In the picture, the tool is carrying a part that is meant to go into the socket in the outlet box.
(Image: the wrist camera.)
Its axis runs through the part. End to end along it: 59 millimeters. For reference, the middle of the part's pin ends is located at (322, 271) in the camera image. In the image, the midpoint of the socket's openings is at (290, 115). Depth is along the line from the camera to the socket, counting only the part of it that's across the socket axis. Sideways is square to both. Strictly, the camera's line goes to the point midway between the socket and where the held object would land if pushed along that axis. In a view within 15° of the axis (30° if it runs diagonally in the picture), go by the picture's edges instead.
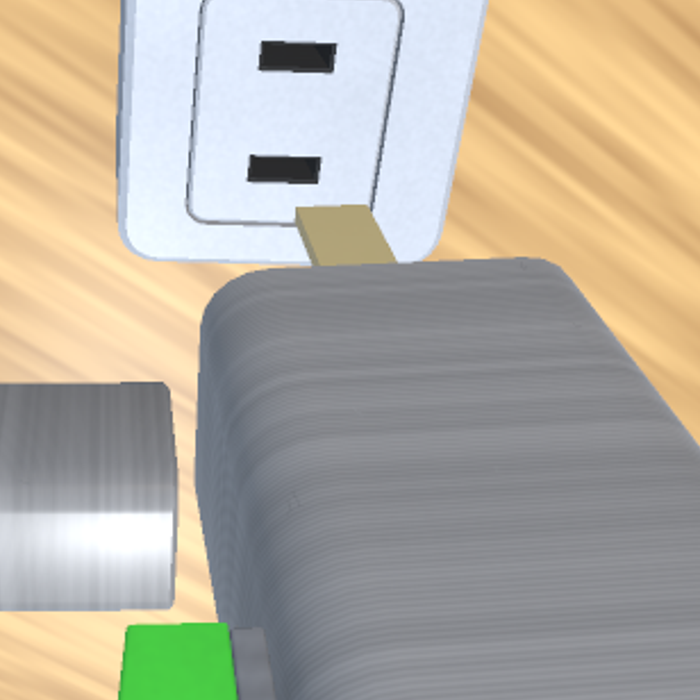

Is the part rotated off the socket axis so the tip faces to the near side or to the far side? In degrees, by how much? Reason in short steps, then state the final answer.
If it were straight, the part would be seen about 30° from end-on
It's seen about 36° from end-on
Its rear end leans 36 - 30 = 6° to the far side, so its tip points to the near side
So: Near side, 6°
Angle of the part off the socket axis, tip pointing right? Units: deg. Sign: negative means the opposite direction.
0
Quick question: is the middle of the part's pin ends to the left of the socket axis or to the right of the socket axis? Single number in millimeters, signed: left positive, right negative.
3.3
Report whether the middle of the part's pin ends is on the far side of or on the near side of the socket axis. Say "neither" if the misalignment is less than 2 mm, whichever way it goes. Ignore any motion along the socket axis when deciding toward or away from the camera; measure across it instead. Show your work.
Tip at (322, 271), socket at (290, 115)
Gap along the axis ≈ 23.1 mm
Pushed straight in, it lands at (283, 175)
Its miss has a component of 52.3 px to the far side
Scale that way ≈ 8.43 px/mm
Offset = 52.3 / 8.43 = 6.2 mm
So: Far side
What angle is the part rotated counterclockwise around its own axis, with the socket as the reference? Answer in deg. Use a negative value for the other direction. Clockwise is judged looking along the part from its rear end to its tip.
3
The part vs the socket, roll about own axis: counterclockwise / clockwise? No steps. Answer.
Counterclockwise
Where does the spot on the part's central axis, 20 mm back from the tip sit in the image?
(382, 416)
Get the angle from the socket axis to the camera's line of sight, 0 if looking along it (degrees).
21°
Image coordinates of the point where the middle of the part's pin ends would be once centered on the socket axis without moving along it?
(332, 200)
